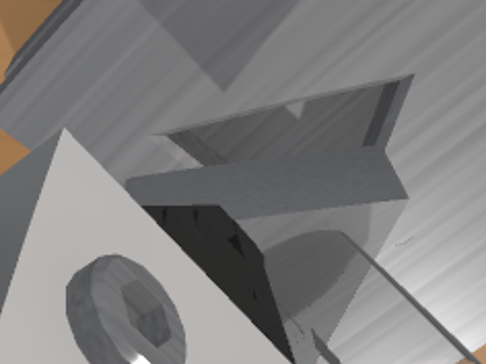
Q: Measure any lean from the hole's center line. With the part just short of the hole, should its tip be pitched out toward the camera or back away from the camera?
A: Out toward the camera

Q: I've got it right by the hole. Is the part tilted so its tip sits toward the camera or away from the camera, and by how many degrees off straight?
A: Tip away from the camera, 6.9°

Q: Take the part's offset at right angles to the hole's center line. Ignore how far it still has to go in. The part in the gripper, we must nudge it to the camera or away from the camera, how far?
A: Away from the camera, 0.7 mm.

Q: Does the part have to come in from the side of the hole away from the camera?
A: No

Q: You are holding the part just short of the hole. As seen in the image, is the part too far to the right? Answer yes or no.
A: No

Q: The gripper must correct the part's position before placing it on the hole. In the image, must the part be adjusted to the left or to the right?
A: To the right

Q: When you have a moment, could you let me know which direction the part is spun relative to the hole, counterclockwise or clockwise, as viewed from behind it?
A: Clockwise

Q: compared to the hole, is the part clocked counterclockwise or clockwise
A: clockwise

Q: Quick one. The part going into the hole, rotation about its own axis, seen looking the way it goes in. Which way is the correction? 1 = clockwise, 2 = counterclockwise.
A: 2

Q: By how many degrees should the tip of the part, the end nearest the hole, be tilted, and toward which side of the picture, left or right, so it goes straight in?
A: 5.4° to the right

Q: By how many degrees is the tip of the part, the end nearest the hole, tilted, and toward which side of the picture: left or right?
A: 5.4° to the left
